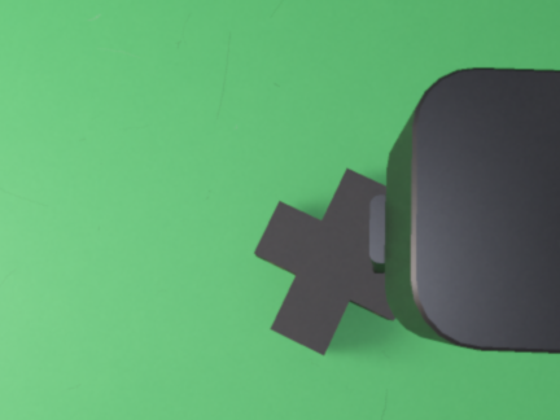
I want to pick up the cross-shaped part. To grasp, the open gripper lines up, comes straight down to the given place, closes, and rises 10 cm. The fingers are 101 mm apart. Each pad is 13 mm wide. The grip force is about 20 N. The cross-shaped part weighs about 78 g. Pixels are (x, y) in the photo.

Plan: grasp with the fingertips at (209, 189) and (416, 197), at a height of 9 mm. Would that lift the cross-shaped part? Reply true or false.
true
